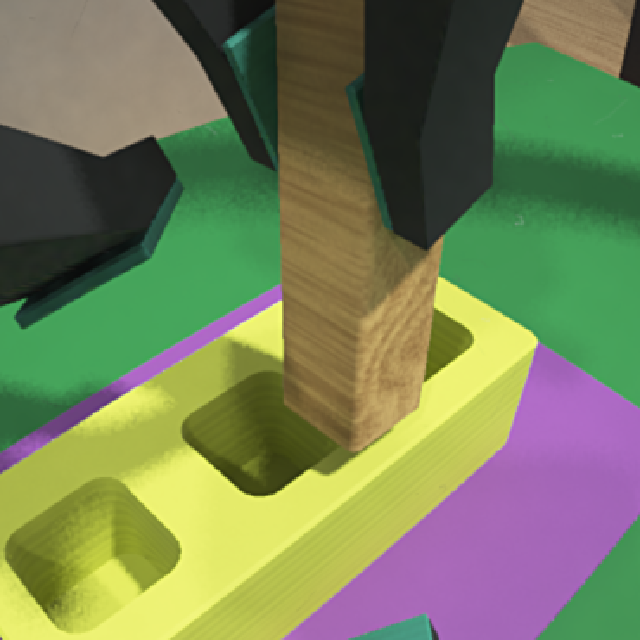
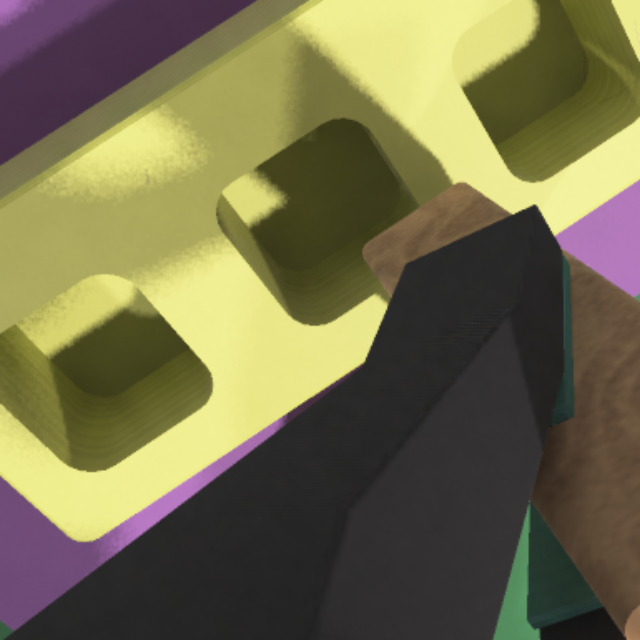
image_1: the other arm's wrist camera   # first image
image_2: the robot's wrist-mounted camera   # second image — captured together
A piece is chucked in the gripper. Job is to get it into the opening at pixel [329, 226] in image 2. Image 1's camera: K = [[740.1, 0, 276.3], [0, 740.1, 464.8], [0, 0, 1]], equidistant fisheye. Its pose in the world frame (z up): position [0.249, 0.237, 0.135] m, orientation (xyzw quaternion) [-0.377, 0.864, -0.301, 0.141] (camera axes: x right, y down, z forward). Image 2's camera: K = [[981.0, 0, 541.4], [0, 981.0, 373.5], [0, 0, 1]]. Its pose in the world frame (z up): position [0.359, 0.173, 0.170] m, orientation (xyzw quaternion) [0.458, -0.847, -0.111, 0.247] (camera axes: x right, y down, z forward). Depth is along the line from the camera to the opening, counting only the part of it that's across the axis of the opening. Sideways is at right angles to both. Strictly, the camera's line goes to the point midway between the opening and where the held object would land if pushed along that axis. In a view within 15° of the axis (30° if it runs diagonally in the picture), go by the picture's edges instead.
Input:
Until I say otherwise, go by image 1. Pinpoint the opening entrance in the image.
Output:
(264, 429)
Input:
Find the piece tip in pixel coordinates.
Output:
(351, 405)
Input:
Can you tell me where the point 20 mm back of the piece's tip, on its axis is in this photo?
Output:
(357, 309)
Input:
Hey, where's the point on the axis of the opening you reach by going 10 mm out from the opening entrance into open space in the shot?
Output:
(262, 389)
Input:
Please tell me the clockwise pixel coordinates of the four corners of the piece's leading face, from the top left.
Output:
(285, 404), (350, 363), (417, 407), (353, 453)
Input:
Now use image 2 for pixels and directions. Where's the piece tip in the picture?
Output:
(443, 263)
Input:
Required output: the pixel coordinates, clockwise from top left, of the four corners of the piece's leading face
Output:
(364, 249), (461, 183), (518, 276), (426, 339)
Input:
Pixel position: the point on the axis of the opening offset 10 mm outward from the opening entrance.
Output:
(339, 248)
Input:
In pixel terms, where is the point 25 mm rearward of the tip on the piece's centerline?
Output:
(495, 317)
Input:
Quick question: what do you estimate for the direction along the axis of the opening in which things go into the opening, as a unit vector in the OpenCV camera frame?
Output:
[-0.32, -0.41, 0.85]
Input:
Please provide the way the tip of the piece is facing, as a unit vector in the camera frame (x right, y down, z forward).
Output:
[-0.33, -0.35, 0.88]
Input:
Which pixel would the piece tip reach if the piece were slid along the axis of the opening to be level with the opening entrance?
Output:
(432, 247)
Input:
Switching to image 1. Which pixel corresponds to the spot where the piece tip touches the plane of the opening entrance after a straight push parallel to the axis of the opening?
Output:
(349, 433)
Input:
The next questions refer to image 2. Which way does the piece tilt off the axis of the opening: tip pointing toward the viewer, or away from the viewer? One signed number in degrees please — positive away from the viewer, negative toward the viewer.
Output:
3
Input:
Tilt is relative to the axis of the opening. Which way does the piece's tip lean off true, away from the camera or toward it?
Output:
Away
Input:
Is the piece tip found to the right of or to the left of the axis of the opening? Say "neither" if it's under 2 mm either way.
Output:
Right
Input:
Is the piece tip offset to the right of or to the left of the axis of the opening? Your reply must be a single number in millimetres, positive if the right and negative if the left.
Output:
11
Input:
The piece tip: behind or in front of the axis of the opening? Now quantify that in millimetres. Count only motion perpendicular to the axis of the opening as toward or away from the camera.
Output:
Behind, 10 mm
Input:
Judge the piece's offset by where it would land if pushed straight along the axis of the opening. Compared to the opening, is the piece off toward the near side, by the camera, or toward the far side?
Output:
Toward the far side, 10 mm.
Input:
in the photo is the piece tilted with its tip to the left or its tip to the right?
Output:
left
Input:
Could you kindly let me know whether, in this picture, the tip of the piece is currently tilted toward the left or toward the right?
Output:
The tip is tilted toward the left.
